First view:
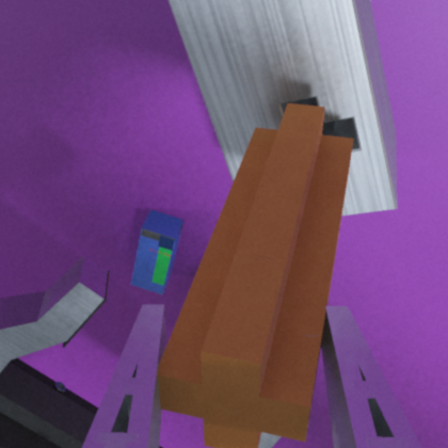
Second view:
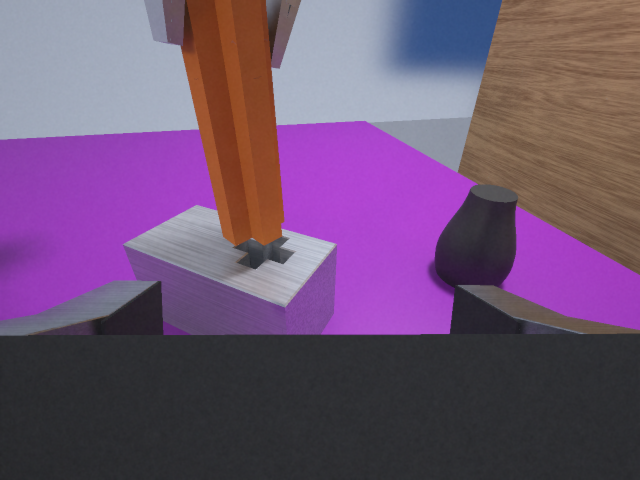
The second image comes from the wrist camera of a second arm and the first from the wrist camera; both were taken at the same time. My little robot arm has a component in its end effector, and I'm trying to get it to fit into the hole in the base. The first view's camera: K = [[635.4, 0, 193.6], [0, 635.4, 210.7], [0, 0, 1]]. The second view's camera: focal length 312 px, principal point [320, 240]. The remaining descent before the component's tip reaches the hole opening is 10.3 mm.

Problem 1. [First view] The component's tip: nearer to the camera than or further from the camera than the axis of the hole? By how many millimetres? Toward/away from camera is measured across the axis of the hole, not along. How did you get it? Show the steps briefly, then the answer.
The first view: tip at [302, 148], hole at [309, 142]
The second view: tip at [254, 229], hole at [264, 249]
Let g be the gap along the axis, d the offset away from the first view's camera, and s the offset to the right in the first view
s ≈ -1.6 mm
In the first view it looks 2.0 mm out along the axis: 0.51 g + 0.86 d + 0.01 s = 2.0
In the second view it looks 9.9 mm out along the axis: 0.83 g - 0.49 d + 0.27 s = 9.9
Solving: g = 10.2 mm, d = -3.7 mm
Answer: nearer, 3.7 mm
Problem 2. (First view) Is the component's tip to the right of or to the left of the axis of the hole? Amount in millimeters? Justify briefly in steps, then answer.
Tip at [302, 148], hole at [309, 142]
Gap along the axis ≈ 10.3 mm
Pushed straight in, it lands at [305, 130]
Its miss has a component of 5.5 px to the left
Scale that way ≈ 3.36 px/mm
Offset = 5.5 / 3.36 = 1.6 mm
Answer: left, 1.6 mm
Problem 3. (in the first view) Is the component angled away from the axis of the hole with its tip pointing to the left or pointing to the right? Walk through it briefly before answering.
Tip at [302, 148]
50 mm back along its center line: [271, 261]
If it were straight, that would be at [279, 260]
The difference has a component of 8.1 px to the left
At about 4.45 px/mm, that's 8.1 / 4.45 = 1.8 mm
Its back end leans asin(1.8 / 50) = 2° that way, so its tip points to the right
Answer: right
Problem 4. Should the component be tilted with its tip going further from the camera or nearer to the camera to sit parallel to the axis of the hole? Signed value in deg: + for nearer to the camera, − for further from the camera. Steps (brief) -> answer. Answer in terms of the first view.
If it were straight, the component would be seen about 31° from end-on
It's seen about 32° from end-on
Its back end leans 32 - 31 = 1° further from the camera, so its tip points nearer to the camera
Answer: -1
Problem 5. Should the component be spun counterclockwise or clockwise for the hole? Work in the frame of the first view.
Counterclockwise
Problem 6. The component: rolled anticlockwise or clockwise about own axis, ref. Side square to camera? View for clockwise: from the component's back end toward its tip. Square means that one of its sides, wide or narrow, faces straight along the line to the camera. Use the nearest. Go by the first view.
anticlockwise
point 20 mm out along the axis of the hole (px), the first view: [302, 178]
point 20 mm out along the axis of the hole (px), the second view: [260, 212]
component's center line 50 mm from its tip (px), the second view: [238, 117]
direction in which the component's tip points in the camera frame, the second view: [0.01, 0.82, 0.57]
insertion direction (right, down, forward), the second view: [-0.01, 0.84, 0.54]
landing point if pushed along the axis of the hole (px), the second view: [257, 247]
